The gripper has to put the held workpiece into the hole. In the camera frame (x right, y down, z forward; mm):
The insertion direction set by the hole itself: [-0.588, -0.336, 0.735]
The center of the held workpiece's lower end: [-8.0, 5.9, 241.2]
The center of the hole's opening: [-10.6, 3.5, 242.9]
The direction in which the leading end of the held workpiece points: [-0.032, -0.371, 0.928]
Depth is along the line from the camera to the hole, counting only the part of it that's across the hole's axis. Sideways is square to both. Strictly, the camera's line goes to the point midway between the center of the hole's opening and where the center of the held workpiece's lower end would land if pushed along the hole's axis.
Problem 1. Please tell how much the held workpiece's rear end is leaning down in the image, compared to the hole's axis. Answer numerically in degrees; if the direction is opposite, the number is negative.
19

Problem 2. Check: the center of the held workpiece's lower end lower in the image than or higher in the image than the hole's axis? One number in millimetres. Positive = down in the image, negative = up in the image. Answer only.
1

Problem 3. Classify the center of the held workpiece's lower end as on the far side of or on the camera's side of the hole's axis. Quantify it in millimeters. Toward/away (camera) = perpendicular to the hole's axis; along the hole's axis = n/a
1 mm to the far side

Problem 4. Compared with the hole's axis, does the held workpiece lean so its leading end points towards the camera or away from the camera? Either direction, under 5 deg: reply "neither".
Away
